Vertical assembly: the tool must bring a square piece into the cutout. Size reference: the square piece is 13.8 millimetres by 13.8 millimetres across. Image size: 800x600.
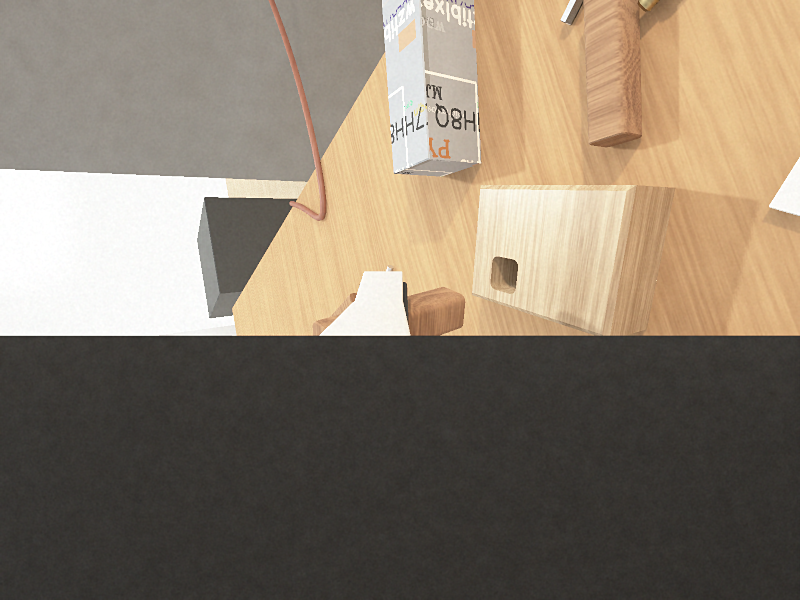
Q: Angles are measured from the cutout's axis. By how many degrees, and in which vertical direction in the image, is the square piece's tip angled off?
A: 6° up

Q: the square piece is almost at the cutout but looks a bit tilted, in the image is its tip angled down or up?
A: its tip is angled up.

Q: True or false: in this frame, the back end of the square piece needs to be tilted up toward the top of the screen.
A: True

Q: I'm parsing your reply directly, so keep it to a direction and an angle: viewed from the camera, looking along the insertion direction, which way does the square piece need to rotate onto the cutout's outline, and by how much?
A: counterclockwise 6°

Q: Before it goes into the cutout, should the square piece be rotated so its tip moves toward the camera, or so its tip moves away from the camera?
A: It should be rotated so its tip moves toward the camera.

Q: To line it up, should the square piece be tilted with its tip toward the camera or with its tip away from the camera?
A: Tilt it 4° with its tip toward the camera.

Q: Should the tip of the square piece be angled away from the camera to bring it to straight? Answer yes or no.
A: no

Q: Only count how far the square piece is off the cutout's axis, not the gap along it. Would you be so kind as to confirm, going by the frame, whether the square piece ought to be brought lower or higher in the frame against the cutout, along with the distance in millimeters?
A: Higher, 9.9 mm

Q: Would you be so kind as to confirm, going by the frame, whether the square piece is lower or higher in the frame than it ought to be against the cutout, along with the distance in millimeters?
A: Lower, 9.9 mm

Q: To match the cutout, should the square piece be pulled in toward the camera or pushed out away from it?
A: Pushed out

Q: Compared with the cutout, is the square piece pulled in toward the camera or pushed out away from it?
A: Pulled in
